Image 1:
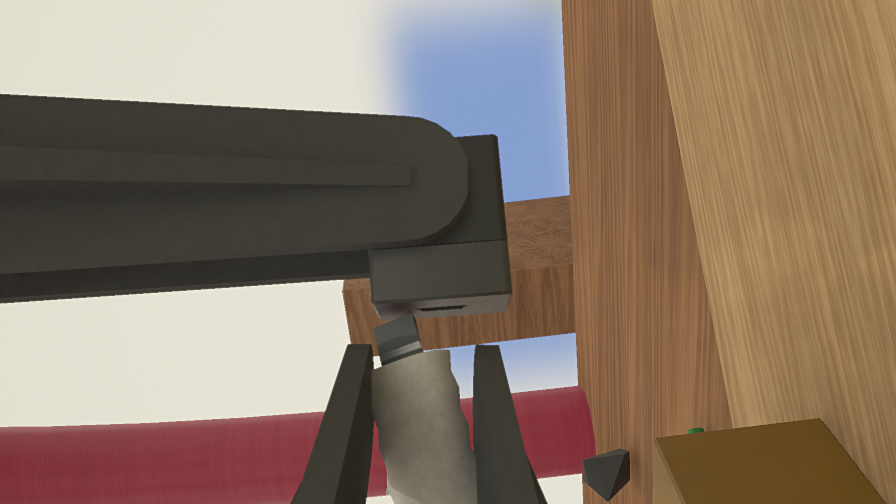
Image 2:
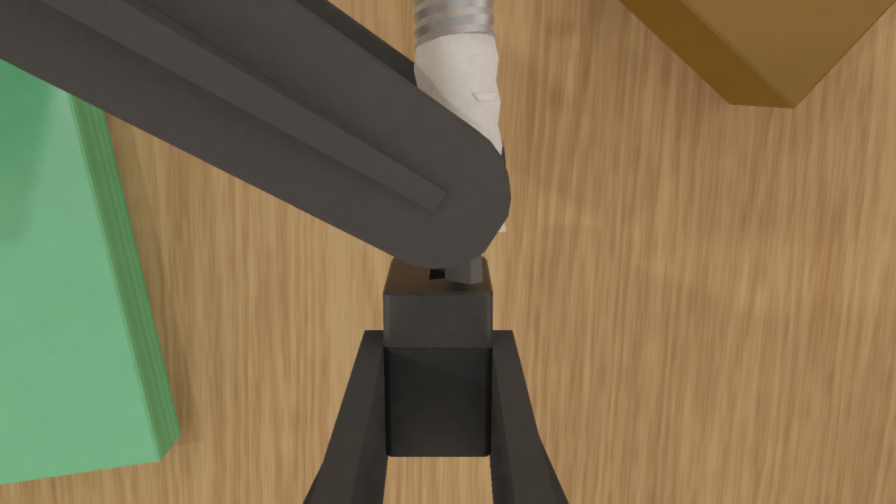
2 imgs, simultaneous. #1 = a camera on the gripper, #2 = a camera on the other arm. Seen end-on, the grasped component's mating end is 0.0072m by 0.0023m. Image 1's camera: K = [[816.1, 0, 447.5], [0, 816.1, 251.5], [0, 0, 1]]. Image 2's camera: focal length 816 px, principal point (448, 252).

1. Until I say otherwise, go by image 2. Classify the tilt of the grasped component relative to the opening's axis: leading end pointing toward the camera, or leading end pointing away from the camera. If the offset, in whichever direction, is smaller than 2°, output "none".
Toward
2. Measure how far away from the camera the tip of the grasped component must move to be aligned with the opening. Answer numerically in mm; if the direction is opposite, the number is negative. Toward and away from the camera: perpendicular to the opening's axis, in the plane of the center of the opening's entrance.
+7
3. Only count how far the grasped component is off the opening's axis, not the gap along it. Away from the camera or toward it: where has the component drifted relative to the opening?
Toward it
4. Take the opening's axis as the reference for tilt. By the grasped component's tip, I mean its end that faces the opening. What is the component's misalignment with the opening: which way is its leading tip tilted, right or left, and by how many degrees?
Right, 3 degrees
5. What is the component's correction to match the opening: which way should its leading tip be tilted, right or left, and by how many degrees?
Left, 3 degrees
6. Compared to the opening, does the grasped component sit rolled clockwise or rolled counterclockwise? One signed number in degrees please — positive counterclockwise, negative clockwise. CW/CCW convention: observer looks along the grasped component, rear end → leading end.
+28
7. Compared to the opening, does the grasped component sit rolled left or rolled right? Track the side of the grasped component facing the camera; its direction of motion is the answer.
Right
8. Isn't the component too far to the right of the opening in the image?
Yes
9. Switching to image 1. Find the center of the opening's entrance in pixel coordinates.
(443, 308)
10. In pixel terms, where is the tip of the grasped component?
(396, 321)
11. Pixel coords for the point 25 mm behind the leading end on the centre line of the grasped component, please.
(435, 486)
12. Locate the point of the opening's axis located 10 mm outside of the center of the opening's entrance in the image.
(448, 376)
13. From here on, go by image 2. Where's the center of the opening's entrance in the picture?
(438, 272)
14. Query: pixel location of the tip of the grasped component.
(465, 281)
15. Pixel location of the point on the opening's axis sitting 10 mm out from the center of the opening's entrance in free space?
(438, 203)
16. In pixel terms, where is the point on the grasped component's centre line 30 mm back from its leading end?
(454, 56)
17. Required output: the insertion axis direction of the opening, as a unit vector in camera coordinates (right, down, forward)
[0.00, 0.97, 0.24]
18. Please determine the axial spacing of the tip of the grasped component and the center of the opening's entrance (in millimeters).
1 mm
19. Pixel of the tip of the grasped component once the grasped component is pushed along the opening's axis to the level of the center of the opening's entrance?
(465, 286)
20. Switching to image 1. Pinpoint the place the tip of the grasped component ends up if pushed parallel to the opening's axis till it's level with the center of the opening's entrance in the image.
(395, 316)
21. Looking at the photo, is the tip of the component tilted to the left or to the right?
To the left.
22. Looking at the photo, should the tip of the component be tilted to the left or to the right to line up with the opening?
To the right.
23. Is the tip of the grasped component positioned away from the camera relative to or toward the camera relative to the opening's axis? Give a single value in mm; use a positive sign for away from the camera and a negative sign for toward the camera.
+4
